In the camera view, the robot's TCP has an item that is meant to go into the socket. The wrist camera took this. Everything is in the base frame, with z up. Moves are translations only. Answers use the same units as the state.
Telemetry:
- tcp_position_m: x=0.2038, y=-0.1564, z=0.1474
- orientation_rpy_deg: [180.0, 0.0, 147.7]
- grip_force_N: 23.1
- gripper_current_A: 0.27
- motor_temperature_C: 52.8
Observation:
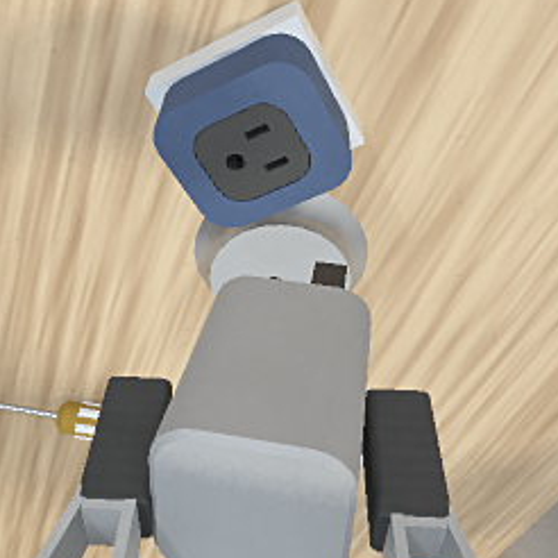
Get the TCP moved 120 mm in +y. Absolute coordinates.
x=0.2038, y=-0.0364, z=0.1474
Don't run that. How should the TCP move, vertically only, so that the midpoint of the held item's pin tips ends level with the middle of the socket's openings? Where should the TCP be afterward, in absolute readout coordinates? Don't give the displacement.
x=0.2038, y=-0.1564, z=0.0683
